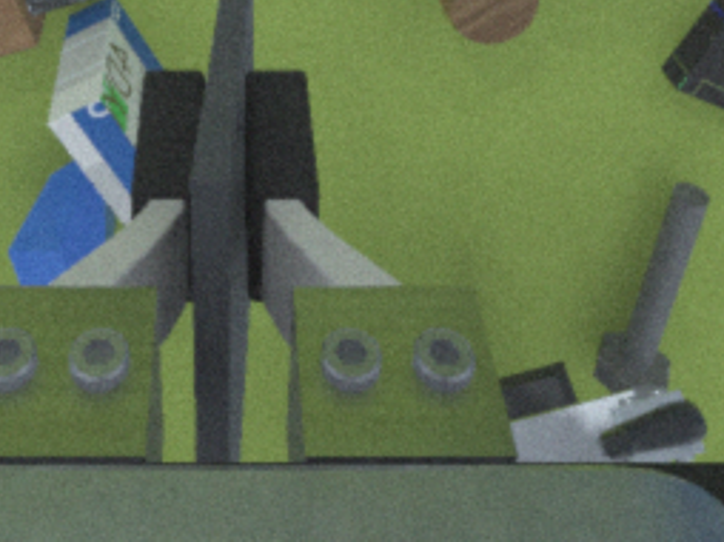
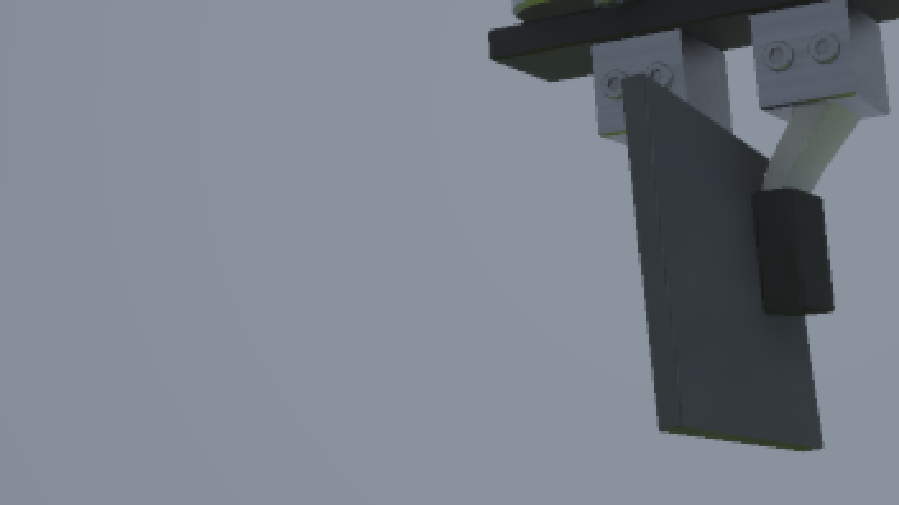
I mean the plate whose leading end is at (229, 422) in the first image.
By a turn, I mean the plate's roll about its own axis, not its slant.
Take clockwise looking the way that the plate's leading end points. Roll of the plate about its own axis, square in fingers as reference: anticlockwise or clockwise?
clockwise
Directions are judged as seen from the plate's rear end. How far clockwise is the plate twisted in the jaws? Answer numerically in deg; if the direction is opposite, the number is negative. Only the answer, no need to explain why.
4
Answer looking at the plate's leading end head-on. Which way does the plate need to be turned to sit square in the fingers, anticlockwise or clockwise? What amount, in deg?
clockwise, 4°
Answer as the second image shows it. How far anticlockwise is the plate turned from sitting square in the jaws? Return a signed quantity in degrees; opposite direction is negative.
4
